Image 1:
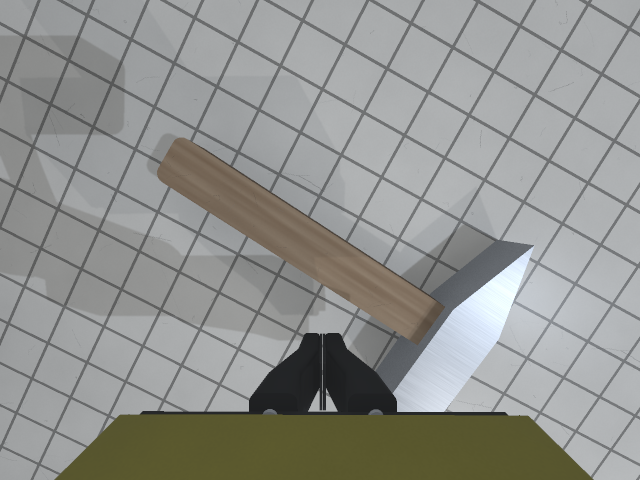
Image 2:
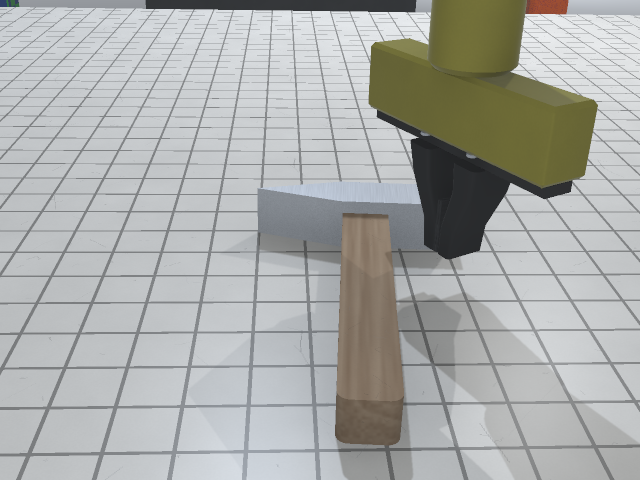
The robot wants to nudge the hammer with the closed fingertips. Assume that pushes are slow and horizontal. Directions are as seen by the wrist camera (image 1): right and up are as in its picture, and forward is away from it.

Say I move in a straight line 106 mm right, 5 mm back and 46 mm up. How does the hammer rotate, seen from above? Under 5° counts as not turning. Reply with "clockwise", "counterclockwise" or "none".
clockwise

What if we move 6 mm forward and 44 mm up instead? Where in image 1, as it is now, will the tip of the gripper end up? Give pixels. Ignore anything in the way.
[322, 270]
